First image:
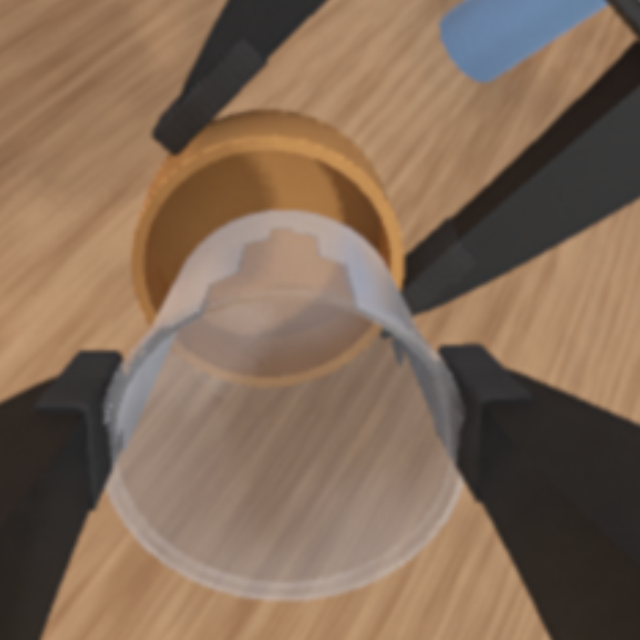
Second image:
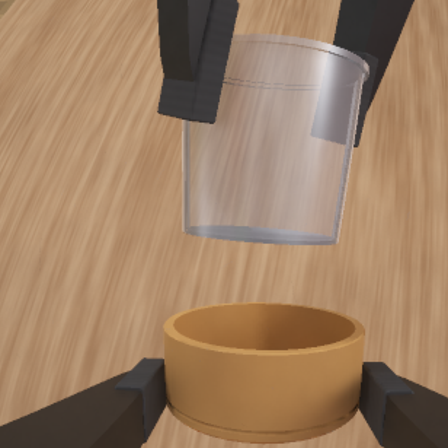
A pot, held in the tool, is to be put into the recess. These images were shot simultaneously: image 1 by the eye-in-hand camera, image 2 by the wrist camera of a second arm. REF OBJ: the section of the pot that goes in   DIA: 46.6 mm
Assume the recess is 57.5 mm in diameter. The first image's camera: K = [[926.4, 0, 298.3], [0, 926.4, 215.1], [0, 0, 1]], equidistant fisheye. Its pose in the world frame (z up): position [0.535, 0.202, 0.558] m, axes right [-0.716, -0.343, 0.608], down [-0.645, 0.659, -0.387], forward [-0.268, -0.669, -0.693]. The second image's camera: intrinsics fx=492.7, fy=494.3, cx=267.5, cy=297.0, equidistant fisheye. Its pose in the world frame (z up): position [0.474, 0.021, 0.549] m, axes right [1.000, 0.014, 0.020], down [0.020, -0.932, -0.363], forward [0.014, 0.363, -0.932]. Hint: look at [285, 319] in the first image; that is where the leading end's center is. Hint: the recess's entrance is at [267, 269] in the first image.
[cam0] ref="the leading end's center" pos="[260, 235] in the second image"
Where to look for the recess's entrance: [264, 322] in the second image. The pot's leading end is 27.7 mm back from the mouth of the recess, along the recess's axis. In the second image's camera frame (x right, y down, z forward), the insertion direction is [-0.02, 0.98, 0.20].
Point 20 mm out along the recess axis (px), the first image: [268, 307]
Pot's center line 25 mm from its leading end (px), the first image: [284, 377]
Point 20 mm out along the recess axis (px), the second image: [265, 259]
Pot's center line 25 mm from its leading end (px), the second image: [266, 152]
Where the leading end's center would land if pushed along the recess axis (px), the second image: [258, 325]
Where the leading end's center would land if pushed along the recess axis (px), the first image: [282, 265]
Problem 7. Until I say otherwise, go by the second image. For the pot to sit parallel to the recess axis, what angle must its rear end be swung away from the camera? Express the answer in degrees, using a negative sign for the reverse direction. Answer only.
1
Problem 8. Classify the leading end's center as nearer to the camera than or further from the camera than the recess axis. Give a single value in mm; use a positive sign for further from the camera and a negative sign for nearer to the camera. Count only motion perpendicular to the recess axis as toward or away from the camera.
-3.0
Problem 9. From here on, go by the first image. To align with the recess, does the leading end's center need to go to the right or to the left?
Left
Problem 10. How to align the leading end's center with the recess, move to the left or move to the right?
Left
